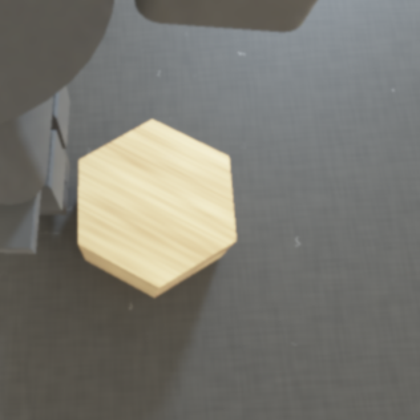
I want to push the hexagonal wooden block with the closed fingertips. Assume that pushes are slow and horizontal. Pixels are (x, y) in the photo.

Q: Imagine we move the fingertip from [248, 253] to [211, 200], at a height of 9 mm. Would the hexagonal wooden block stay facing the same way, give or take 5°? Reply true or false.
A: false
